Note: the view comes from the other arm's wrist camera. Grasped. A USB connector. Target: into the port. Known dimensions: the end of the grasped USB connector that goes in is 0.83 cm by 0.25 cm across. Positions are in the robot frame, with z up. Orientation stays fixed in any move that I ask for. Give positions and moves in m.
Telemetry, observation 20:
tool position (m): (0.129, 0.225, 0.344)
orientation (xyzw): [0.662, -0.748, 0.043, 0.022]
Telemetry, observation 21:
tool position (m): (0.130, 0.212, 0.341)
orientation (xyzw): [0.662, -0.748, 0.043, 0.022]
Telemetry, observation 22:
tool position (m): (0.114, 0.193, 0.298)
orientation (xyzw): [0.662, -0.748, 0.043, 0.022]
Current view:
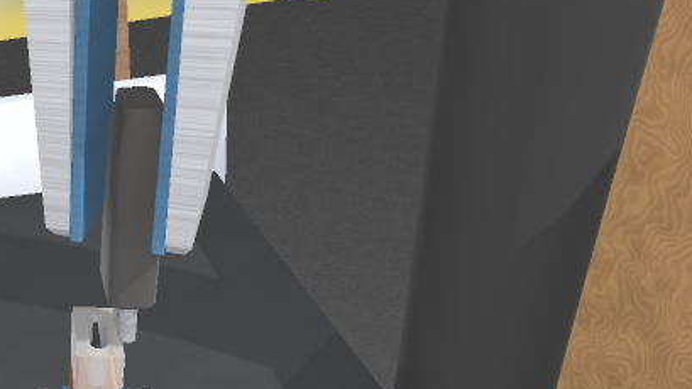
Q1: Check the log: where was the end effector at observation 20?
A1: (0.129, 0.225, 0.344)
